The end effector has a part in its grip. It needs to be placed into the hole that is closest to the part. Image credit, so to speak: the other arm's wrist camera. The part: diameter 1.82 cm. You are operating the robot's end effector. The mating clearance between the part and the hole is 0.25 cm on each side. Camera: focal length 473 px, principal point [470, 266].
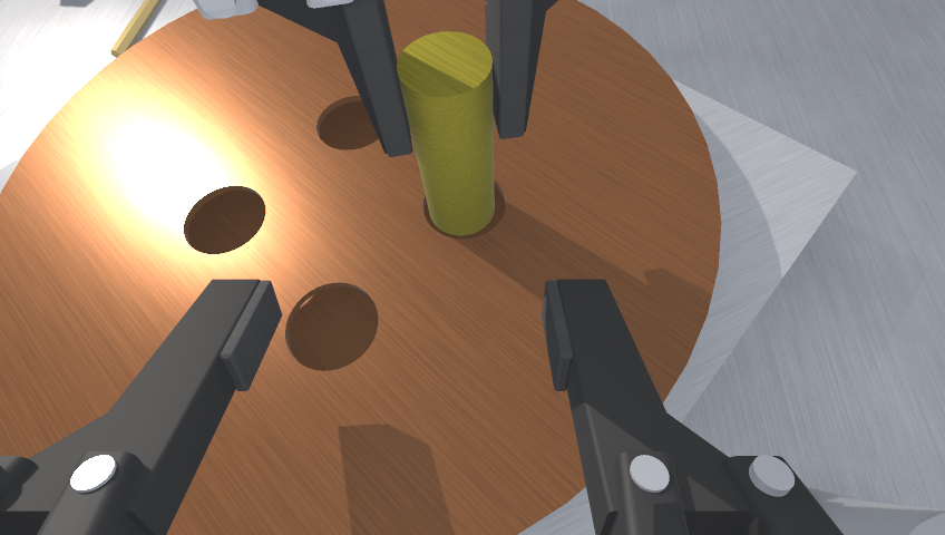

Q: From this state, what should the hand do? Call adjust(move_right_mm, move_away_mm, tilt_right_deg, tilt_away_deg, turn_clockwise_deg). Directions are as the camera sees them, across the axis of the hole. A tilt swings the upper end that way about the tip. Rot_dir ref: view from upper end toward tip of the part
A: adjust(0.8, 1.5, 0, 0, 0)

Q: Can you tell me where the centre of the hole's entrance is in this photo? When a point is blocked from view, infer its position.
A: [464, 203]

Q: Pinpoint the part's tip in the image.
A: [461, 207]

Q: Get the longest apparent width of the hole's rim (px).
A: 83 px

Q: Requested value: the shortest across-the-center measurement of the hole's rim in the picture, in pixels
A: 68 px

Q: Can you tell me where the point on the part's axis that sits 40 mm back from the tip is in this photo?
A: [448, 94]

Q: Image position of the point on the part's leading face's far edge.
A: [458, 181]

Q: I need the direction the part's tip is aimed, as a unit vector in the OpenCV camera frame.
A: [0.05, 0.47, 0.88]

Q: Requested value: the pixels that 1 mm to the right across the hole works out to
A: 3.6

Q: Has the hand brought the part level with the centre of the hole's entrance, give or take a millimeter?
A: Yes

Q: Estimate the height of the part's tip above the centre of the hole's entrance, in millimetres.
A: 0 mm

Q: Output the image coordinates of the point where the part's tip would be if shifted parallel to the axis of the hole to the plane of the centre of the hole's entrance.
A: [461, 208]

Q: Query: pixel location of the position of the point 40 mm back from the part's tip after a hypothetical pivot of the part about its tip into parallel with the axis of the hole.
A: [448, 93]

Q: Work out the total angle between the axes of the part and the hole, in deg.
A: 0.0 deg
